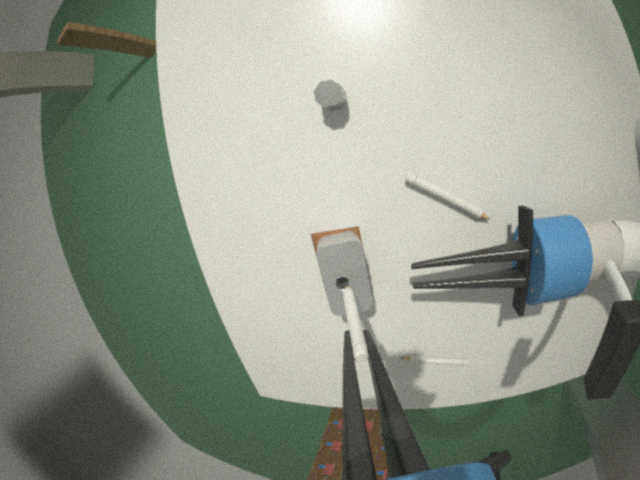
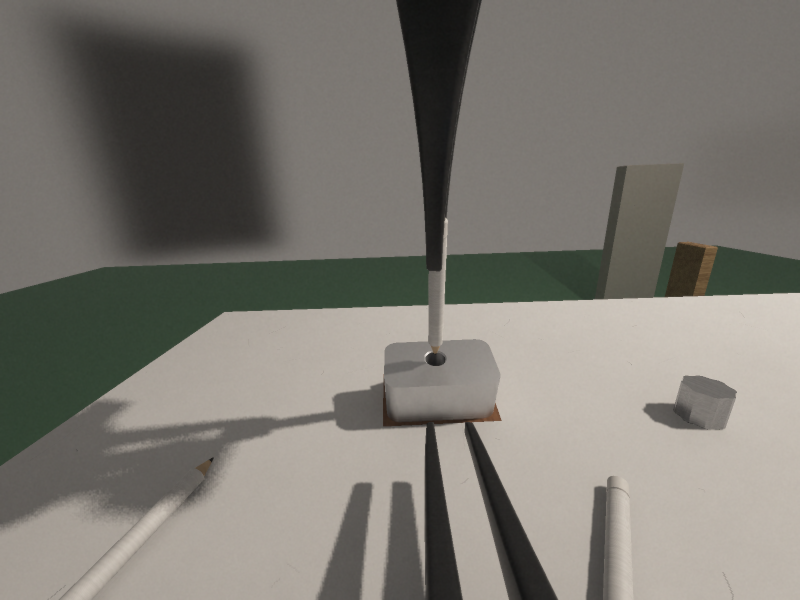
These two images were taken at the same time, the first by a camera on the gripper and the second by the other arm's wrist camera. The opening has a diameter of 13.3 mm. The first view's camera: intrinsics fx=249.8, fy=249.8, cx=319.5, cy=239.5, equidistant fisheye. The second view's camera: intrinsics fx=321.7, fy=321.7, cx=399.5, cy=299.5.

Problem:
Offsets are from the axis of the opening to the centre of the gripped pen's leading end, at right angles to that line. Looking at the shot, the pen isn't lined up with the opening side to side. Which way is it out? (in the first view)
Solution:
Right

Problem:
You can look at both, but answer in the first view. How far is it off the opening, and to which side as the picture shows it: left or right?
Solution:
3.1 mm to the right

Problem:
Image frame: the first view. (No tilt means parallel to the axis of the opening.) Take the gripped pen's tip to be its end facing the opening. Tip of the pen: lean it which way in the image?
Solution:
Right
